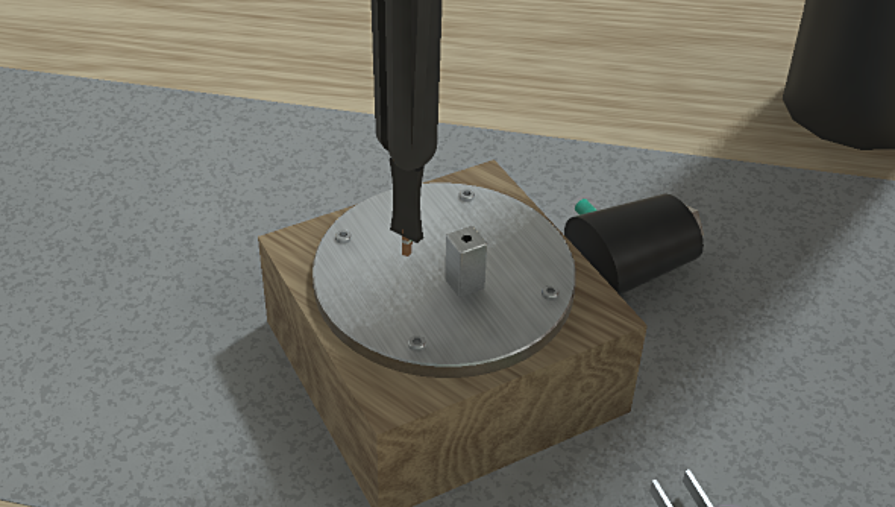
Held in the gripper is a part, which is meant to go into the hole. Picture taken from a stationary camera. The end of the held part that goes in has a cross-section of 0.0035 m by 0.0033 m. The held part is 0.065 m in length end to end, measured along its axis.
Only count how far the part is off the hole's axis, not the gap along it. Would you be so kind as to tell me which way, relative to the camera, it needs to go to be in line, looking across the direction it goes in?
Away from the camera
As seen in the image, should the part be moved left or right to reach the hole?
Right
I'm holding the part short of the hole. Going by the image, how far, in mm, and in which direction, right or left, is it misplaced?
20.2 mm, left
